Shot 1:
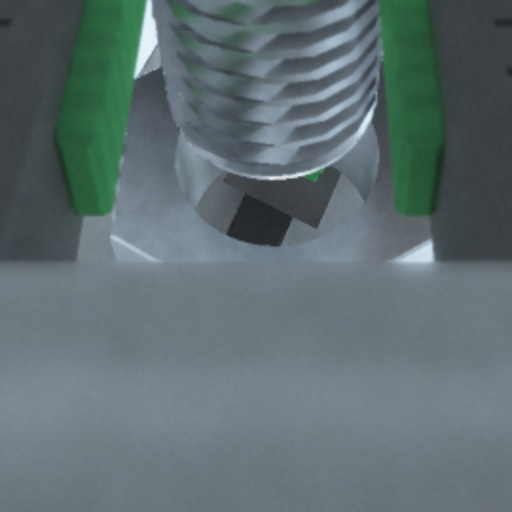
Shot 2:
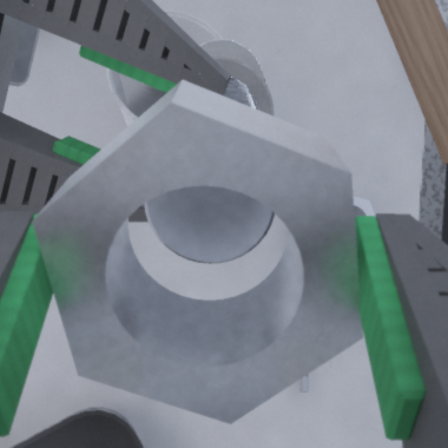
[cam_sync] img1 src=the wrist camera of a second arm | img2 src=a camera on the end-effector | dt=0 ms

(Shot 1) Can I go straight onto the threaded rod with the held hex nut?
Yes. It's lined up and straight, so slide it straight on.
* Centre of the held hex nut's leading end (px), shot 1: (277, 152)
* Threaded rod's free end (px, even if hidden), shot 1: (273, 93)
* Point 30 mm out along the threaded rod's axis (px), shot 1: (279, 242)
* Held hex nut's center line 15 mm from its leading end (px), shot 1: (280, 222)
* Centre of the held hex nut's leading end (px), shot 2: (208, 227)
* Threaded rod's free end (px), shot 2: (210, 203)
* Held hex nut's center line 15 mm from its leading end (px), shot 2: (205, 274)
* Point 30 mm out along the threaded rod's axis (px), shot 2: (201, 293)
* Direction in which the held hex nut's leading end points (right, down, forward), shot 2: [0.00, -0.43, 0.90]
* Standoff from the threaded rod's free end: 10.5 mm
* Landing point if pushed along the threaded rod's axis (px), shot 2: (210, 203)
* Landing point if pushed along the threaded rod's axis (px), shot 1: (275, 92)
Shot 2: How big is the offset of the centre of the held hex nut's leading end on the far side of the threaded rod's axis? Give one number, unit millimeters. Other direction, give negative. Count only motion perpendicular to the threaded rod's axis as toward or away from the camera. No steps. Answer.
-0.1
